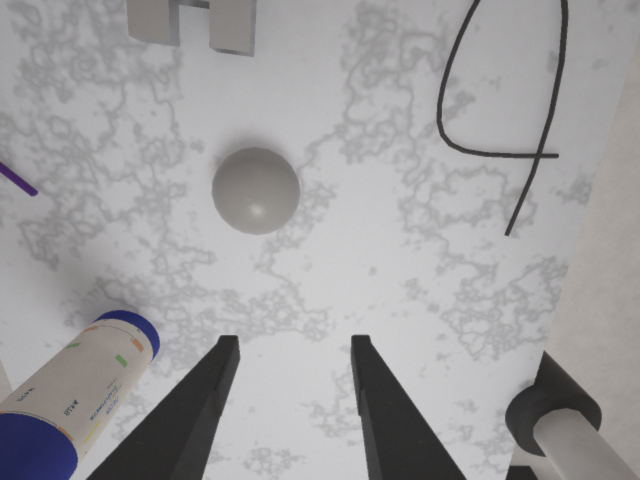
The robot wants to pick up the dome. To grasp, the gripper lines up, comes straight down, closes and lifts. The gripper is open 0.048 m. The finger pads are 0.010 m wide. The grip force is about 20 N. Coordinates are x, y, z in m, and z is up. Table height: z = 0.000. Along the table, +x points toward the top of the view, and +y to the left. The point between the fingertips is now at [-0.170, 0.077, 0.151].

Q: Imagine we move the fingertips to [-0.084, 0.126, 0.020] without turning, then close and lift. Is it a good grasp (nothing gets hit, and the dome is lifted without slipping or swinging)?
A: No
